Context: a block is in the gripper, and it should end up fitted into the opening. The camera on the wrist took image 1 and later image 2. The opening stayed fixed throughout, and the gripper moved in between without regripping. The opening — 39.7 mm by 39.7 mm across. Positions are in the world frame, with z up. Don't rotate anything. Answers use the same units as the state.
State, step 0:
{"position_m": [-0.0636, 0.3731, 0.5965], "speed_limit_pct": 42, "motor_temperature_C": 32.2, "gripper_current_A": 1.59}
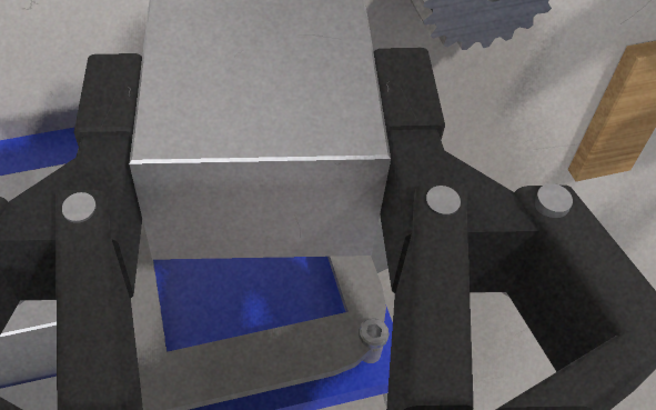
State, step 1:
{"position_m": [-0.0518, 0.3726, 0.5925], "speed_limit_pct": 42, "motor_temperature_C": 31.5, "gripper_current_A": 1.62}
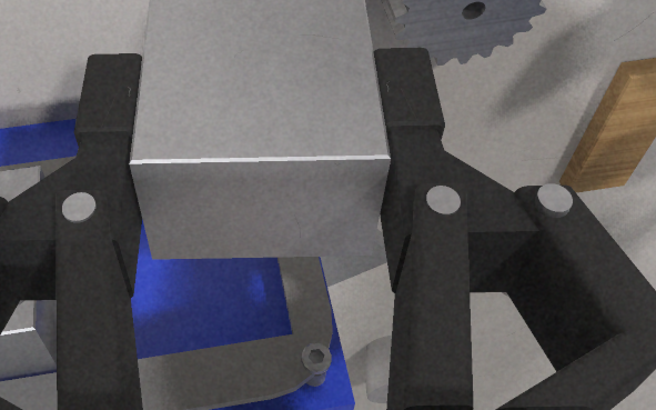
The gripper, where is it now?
[-0.0518, 0.3726, 0.5925]
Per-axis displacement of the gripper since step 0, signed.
[0.0118, -0.0005, -0.0040]
